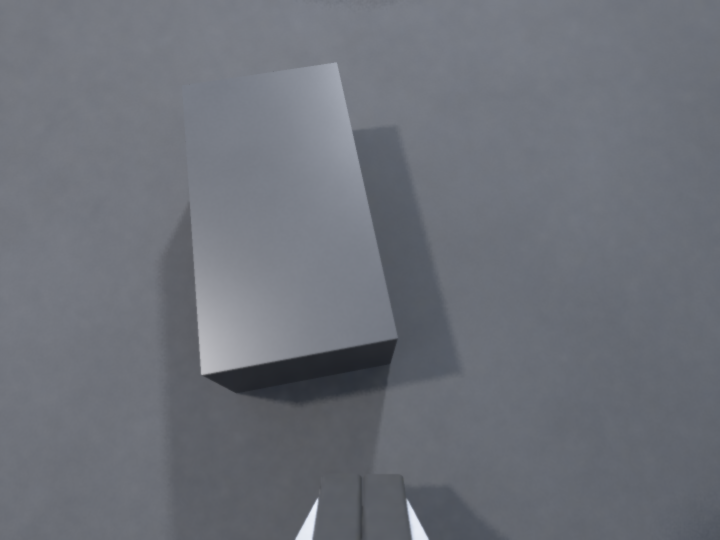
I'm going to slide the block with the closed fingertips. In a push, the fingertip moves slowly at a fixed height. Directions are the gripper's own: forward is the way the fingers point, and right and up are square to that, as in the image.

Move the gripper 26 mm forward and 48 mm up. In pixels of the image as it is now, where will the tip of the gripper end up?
[364, 279]

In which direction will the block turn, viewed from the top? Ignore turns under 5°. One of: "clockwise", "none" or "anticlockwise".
anticlockwise

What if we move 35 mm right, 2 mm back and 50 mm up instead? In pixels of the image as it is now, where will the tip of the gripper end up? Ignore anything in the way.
[519, 287]

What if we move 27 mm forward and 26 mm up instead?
[362, 353]

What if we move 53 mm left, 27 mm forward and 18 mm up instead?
[181, 378]

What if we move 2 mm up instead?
[362, 481]

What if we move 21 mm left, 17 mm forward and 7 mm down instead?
[288, 478]

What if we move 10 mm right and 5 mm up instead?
[403, 471]

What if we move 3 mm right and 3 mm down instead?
[373, 503]
